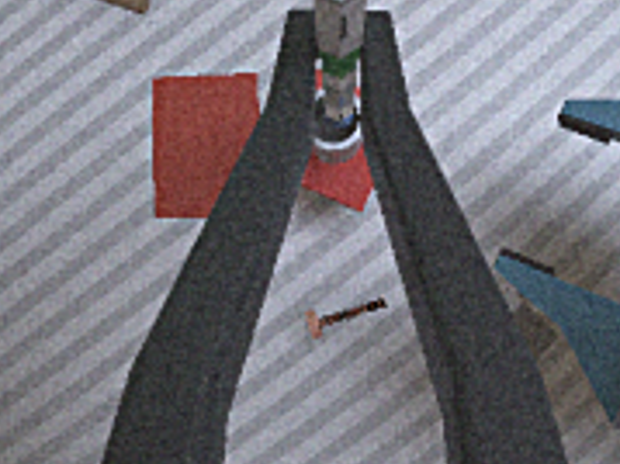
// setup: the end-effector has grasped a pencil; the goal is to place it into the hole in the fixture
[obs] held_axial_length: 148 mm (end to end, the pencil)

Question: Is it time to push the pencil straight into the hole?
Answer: Yes. It's lined up and straight, so push it straight in.
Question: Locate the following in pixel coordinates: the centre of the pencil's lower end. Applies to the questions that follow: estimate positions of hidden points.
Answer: (338, 114)
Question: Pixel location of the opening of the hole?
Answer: (333, 118)
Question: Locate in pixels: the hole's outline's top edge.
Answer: (333, 92)
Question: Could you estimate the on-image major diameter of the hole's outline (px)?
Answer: 52 px
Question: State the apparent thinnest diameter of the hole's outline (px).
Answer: 51 px
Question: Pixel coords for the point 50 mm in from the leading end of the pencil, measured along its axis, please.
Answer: (338, 83)
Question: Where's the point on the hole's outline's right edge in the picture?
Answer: (359, 118)
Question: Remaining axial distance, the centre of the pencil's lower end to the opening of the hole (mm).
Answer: Unclear from nearly end-on: probably 0 to 18 mm. A side view would settle it.
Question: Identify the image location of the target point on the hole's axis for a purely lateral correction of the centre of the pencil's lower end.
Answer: (333, 114)
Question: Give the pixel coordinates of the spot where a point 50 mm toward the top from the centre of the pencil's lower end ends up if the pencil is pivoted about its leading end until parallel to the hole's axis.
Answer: (338, 83)
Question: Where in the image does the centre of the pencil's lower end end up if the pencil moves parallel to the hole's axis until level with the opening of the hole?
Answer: (338, 118)
